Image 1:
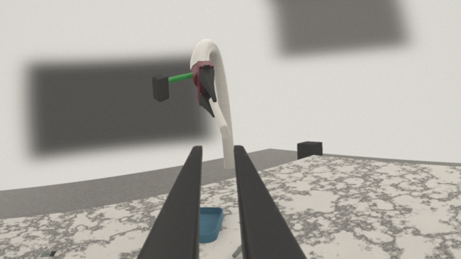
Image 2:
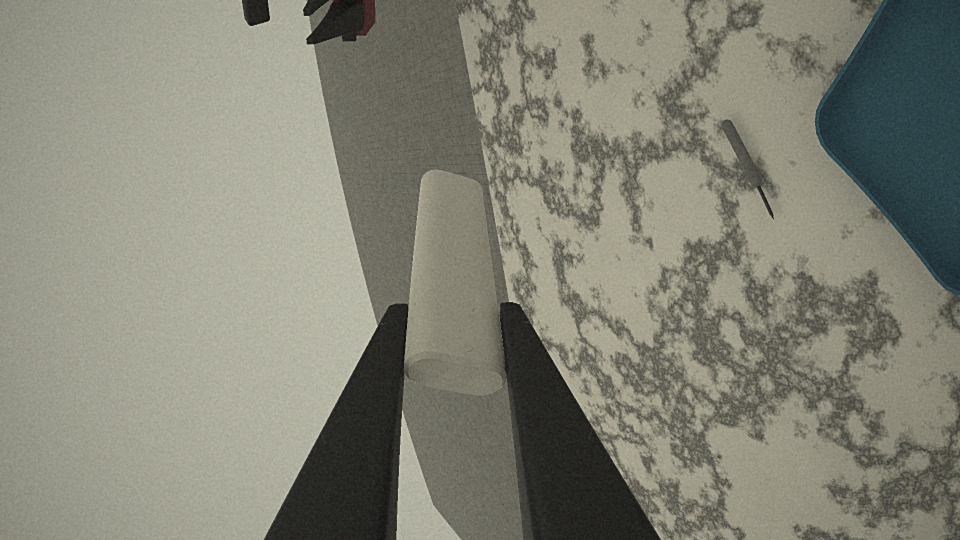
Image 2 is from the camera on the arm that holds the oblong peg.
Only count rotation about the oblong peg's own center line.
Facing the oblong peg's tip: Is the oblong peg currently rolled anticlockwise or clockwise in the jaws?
Anticlockwise
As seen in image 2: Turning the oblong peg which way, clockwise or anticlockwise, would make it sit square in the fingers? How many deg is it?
Anticlockwise, 18 degrees
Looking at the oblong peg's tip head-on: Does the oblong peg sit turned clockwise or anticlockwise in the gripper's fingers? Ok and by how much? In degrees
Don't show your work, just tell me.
Anticlockwise, 18 degrees
